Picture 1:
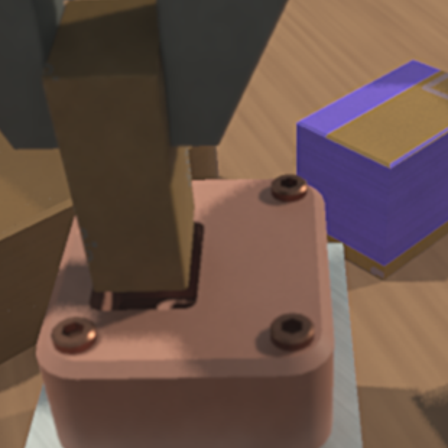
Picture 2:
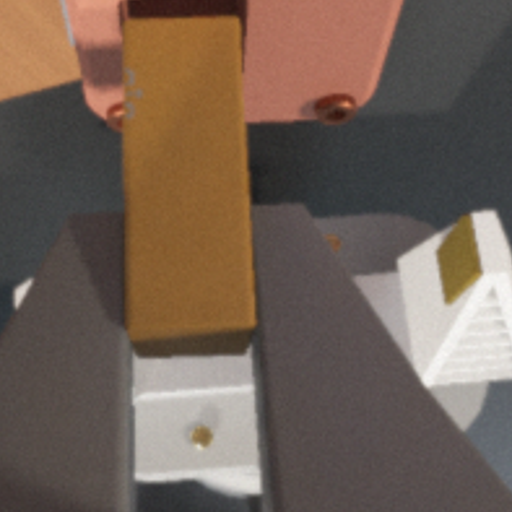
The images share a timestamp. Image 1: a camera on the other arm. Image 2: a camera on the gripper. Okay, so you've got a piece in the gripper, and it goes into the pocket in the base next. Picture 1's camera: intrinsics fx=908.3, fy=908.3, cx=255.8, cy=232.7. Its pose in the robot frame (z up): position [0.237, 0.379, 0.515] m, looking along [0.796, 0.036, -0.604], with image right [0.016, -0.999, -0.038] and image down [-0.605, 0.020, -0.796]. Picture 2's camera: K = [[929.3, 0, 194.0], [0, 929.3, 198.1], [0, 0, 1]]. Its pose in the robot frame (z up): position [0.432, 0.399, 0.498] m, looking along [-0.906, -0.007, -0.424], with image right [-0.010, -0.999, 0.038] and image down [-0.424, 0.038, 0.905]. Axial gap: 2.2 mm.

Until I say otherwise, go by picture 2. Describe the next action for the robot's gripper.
Swing the piece's tail end 5.9° toward the viewer, pivoting on its tip. Shift the piece 0.001 m away from the viewer. Then guide it straight in.

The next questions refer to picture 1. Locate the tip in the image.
[146, 246]

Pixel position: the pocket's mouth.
[149, 263]

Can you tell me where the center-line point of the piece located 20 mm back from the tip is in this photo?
[126, 134]

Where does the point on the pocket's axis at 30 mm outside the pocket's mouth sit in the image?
[123, 75]

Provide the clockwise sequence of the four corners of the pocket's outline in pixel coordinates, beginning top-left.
[108, 223], [205, 221], [196, 309], [86, 311]

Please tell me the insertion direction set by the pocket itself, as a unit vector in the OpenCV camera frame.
[0.04, 0.80, 0.60]

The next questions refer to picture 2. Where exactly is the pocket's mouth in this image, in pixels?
[184, 45]

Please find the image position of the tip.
[182, 55]

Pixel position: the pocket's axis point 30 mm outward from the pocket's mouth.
[193, 277]

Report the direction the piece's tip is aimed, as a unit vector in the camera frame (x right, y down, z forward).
[-0.03, -0.94, 0.33]

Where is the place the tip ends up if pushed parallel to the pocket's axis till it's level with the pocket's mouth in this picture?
[182, 39]

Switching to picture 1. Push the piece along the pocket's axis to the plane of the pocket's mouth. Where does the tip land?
[148, 258]
